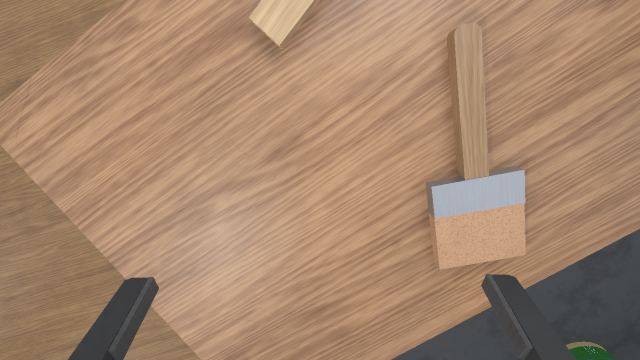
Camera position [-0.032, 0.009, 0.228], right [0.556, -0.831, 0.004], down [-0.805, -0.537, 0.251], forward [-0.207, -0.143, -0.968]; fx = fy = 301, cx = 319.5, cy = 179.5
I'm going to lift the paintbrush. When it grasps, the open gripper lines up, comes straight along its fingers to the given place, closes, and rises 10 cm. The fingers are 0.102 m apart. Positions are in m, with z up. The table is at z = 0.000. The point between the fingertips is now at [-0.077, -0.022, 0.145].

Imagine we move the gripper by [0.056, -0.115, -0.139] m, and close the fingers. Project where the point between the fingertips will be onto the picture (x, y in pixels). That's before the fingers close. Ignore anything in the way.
[482, 197]

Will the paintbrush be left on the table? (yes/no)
no

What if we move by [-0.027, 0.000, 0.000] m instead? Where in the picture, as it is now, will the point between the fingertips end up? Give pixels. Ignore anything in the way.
[275, 339]

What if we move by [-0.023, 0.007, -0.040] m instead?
[278, 261]
